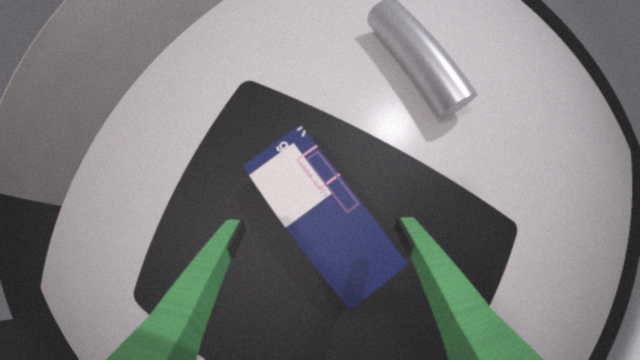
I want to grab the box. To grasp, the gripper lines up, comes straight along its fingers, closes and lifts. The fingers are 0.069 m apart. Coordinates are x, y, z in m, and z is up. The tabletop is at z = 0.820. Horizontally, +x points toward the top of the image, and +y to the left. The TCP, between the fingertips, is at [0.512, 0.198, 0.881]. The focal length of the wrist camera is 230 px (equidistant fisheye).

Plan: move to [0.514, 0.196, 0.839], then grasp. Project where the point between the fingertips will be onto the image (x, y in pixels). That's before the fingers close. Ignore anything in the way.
[324, 221]

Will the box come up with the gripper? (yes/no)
no
